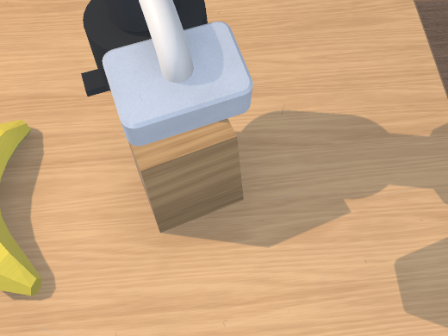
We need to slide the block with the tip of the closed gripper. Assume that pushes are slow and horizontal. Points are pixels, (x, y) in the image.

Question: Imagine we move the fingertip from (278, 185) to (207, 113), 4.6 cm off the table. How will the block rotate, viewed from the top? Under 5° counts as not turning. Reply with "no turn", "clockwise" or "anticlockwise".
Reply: anticlockwise
